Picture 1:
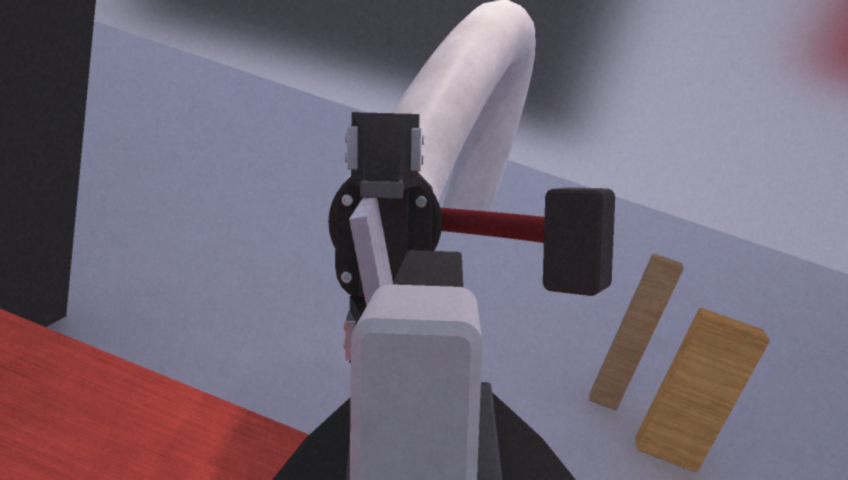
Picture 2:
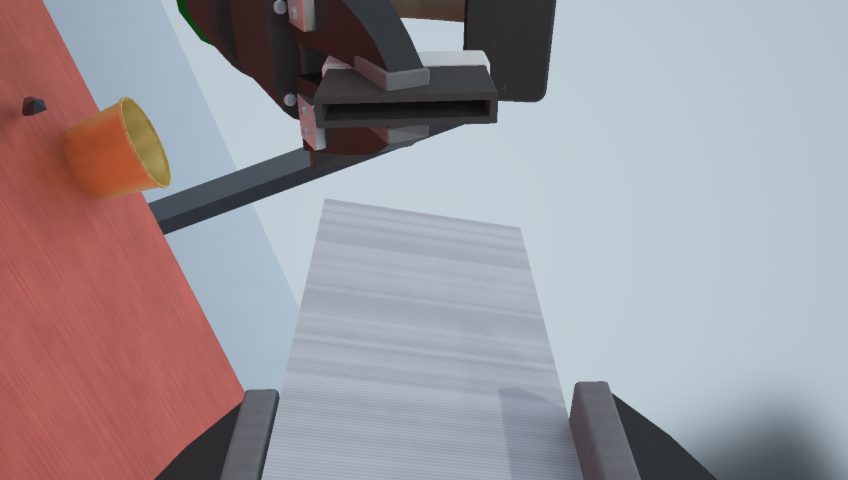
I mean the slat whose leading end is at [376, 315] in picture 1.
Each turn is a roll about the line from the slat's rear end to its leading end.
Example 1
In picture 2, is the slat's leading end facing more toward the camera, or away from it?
Away
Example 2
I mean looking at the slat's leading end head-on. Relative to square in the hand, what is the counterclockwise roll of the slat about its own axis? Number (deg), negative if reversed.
+12
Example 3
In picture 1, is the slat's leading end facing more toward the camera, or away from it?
Toward
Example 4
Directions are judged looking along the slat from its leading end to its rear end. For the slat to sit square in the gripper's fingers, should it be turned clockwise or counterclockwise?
Clockwise
